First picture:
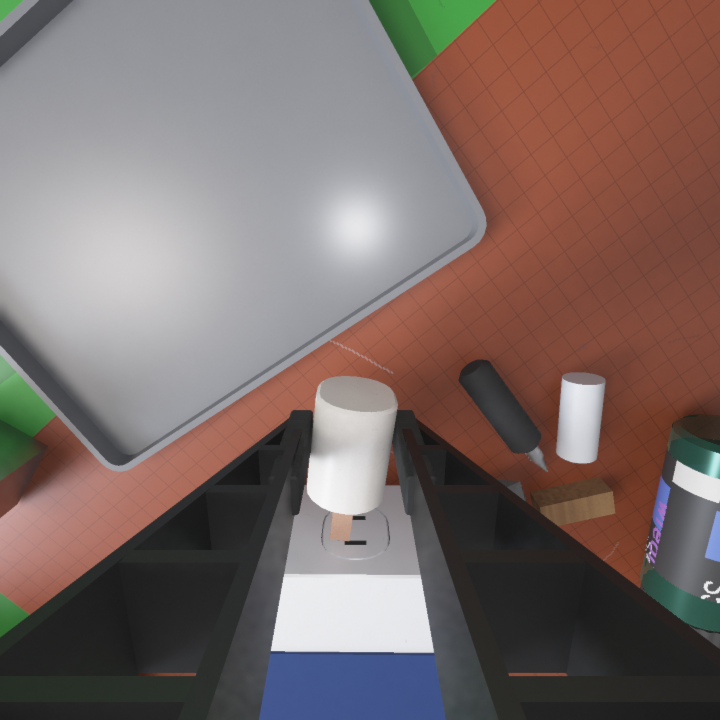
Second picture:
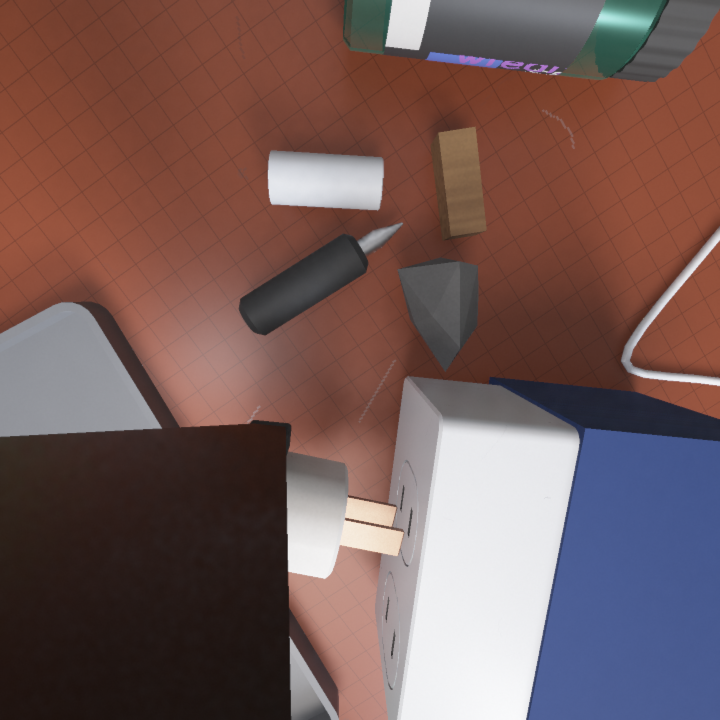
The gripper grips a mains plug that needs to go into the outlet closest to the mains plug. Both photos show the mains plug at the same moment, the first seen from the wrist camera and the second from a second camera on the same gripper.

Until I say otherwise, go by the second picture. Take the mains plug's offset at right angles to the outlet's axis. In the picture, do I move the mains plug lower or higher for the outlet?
Move it higher in the picture.
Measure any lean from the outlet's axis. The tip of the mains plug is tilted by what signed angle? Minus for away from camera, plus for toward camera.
-3°
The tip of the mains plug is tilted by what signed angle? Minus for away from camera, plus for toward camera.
-3°
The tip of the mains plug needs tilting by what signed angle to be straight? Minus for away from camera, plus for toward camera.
+3°
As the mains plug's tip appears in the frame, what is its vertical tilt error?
Tip tilted down
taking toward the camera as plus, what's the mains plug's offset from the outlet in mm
-2.1 mm
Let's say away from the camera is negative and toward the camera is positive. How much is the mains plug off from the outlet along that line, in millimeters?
-2.1 mm
